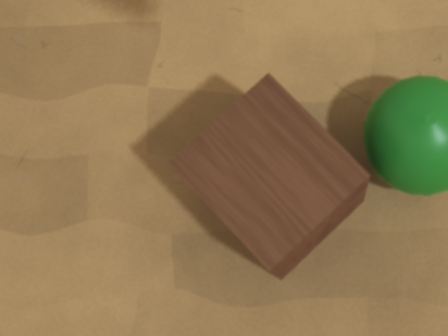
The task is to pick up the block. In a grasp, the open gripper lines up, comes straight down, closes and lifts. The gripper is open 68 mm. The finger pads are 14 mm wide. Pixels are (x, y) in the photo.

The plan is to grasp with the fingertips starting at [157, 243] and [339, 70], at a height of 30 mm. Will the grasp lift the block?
Yes.
